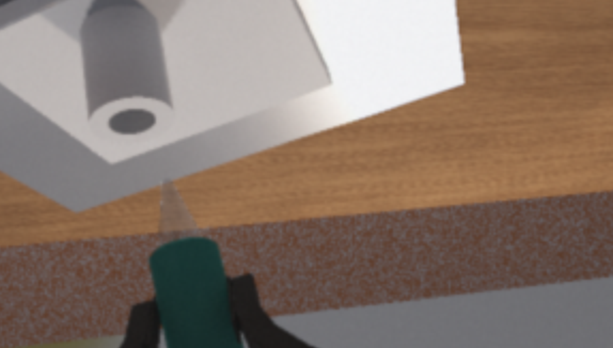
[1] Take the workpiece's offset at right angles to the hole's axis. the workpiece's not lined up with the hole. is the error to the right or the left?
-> to the right
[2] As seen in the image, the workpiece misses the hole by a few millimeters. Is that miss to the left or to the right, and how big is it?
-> To the right, 6.2 mm
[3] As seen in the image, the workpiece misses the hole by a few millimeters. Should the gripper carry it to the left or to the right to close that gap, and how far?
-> To the left, 6.2 mm
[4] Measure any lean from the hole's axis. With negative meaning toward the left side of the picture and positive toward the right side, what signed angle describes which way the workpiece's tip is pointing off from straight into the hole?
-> -4°
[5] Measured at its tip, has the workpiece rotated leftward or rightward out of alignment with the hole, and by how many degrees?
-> Leftward, 4°
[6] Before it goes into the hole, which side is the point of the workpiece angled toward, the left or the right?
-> It's angled toward the left.
